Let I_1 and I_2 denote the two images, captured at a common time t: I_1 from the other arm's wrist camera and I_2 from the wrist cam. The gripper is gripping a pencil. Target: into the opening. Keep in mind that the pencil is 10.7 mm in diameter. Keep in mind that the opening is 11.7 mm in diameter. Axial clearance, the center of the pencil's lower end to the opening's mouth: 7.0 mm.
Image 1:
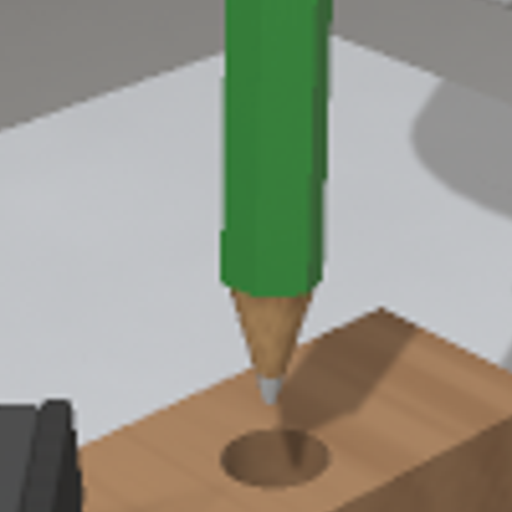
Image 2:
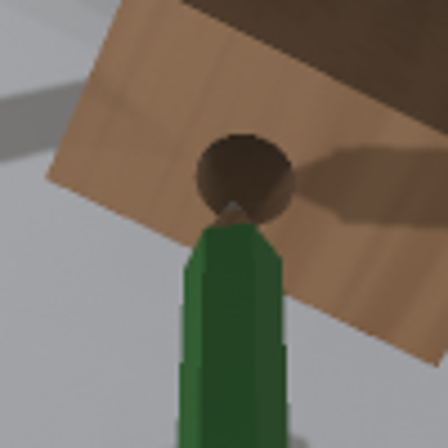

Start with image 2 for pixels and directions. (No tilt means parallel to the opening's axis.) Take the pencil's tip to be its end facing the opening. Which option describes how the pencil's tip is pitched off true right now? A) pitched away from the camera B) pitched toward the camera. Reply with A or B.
A

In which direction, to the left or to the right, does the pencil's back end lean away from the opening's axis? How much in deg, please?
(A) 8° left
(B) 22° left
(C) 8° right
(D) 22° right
C

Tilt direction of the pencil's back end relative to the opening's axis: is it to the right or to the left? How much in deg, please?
8° right
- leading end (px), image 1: (269, 402)
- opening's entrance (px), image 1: (275, 457)
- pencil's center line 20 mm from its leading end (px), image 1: (273, 218)
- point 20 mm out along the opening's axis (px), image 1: (271, 291)
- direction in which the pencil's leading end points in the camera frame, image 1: [-0.04, 0.93, 0.36]
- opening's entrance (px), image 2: (245, 180)
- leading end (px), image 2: (233, 206)
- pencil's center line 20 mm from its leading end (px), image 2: (233, 294)
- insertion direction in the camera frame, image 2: [0.16, -0.65, 0.74]
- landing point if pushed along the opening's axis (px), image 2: (242, 177)
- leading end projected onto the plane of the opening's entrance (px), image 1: (271, 458)
